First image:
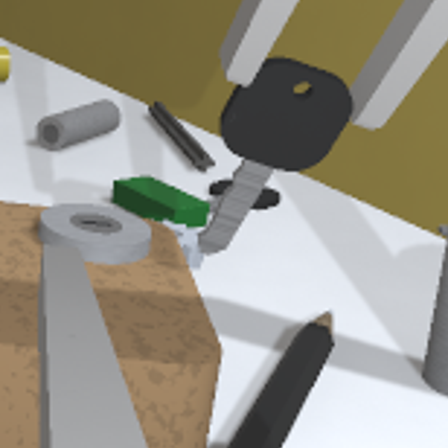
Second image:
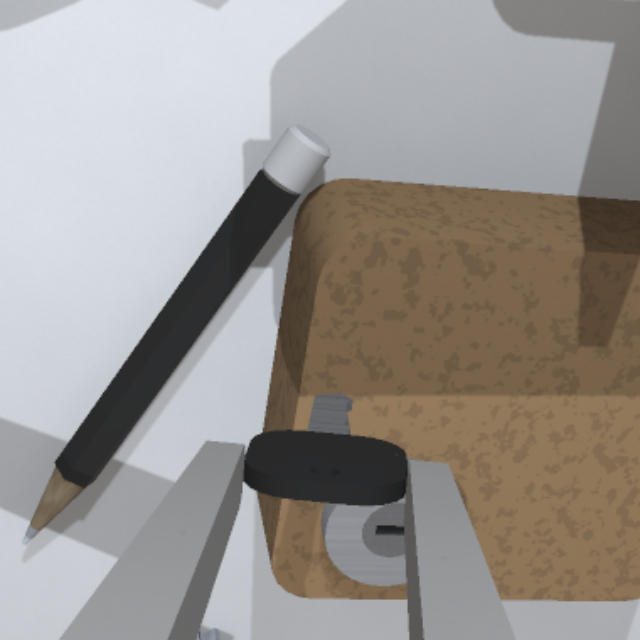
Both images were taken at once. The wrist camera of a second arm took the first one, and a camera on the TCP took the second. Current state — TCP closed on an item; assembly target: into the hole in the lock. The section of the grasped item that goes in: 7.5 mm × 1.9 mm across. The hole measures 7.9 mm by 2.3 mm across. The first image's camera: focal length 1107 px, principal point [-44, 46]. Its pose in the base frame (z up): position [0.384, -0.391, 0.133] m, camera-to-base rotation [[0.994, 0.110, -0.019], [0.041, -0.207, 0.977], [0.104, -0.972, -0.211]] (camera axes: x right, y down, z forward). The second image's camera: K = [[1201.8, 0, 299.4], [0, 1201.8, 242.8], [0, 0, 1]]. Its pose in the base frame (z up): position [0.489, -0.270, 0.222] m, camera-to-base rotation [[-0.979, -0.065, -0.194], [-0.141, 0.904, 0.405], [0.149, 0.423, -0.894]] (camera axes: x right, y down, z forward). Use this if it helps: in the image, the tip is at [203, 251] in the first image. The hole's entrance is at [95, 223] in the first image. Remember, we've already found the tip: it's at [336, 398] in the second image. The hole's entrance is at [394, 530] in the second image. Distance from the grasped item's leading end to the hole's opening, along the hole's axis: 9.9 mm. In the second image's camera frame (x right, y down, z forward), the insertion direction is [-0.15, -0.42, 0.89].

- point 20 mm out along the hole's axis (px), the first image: [106, 148]
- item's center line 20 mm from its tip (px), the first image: [245, 182]
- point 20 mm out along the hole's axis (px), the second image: [418, 598]
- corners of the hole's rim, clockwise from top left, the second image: [376, 525], [414, 526], [412, 535], [374, 534]
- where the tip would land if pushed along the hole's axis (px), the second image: [326, 369]
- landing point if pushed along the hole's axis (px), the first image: [197, 292]
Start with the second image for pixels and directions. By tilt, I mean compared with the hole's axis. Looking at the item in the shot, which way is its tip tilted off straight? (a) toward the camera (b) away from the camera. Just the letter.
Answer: b
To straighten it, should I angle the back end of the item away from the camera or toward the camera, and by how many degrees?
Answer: Away from the camera, 21 degrees
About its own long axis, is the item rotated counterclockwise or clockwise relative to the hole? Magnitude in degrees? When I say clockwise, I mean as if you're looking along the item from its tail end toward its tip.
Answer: 3° counterclockwise
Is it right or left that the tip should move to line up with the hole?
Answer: right
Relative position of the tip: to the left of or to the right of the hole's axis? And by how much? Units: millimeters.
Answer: 2.6 mm left
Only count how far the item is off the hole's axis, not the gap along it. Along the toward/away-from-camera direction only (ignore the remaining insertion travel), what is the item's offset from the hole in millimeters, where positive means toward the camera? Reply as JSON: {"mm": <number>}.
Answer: {"mm": 41.2}
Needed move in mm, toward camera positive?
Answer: -41.2 mm
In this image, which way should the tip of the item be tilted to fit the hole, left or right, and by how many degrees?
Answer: Left, 6 degrees
